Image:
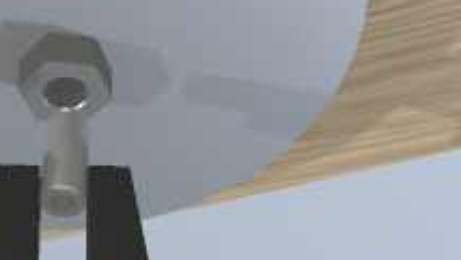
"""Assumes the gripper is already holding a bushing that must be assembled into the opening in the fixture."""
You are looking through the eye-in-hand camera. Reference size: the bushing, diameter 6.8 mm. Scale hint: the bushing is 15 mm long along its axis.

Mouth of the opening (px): (65, 94)
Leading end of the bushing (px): (68, 127)
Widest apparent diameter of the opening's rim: 45 px
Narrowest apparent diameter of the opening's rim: 32 px
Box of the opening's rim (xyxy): [43, 77, 87, 109]
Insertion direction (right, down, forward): [0.02, -0.80, 0.60]
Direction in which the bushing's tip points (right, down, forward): [0.07, -0.76, 0.65]
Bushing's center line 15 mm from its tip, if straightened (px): (67, 204)
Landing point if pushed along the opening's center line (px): (68, 92)

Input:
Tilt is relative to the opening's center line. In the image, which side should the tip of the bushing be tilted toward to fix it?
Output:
Left

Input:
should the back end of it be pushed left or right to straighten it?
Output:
right

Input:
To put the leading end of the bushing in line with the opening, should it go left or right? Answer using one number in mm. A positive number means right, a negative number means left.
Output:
-0.5

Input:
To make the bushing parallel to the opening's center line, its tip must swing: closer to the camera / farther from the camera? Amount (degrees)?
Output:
Closer, 4°
